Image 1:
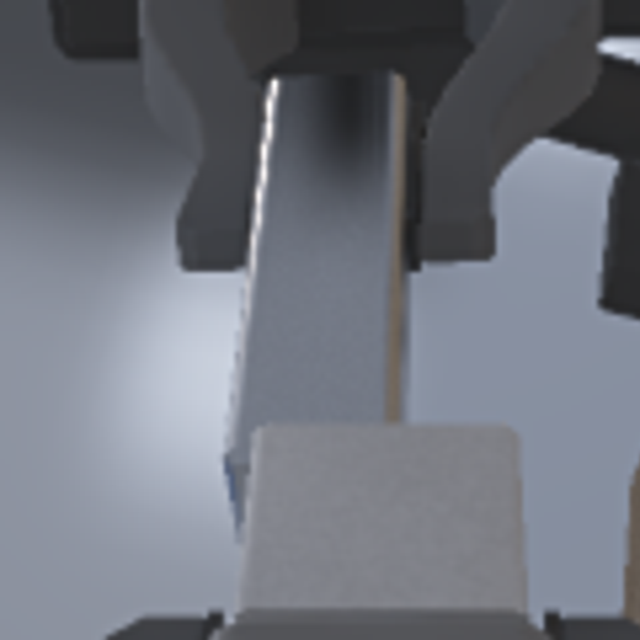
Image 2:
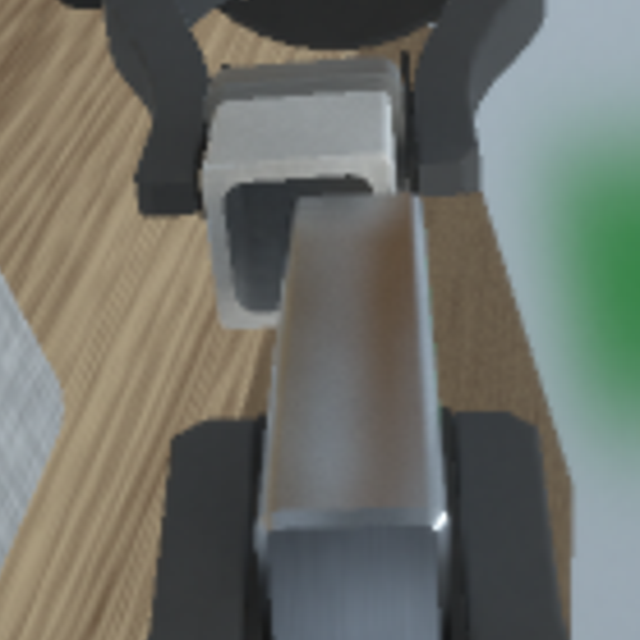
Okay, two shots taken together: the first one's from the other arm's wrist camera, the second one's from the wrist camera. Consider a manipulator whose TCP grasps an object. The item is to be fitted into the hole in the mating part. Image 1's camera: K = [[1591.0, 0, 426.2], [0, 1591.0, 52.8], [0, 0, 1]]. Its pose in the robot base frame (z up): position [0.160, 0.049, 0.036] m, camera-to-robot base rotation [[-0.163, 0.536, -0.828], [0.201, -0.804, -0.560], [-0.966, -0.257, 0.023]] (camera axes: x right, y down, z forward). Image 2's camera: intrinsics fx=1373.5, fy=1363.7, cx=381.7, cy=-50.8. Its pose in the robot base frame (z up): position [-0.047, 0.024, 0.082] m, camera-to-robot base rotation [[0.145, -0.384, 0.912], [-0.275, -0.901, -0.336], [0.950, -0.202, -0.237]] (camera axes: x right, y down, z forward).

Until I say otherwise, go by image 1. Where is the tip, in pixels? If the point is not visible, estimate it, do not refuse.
[316, 509]
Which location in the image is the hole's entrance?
[387, 504]
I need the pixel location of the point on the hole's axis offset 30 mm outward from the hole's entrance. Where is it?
[394, 244]
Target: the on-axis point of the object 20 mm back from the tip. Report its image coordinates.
[328, 326]
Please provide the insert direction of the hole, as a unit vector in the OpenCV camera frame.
[0.00, 0.60, -0.80]
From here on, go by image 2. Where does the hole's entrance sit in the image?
[303, 245]
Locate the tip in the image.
[357, 248]
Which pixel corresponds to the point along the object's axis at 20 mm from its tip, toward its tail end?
[356, 359]
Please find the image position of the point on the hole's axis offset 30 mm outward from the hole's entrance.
[288, 423]
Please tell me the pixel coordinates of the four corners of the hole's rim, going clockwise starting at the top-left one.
[220, 184], [372, 172], [383, 303], [237, 314]
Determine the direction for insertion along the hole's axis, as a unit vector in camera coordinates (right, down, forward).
[-0.01, -0.31, 0.95]
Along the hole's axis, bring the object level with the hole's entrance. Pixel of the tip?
[357, 247]
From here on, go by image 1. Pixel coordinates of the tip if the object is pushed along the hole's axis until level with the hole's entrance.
[316, 511]
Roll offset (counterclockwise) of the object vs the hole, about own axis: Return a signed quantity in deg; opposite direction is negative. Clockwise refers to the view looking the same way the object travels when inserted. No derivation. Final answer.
-3
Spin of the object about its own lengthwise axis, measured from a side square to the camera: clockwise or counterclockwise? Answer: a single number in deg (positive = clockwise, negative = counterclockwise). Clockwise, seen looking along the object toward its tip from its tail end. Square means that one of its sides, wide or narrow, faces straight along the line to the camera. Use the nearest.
8
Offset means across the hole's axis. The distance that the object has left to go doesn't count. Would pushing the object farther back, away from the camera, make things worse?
Yes
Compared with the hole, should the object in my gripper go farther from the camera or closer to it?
It should go closer to the camera.
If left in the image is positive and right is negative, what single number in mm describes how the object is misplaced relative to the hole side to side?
+5.7 mm
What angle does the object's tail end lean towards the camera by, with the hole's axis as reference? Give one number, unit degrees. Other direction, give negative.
0
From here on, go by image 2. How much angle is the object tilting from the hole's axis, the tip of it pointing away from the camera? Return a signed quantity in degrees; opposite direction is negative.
0
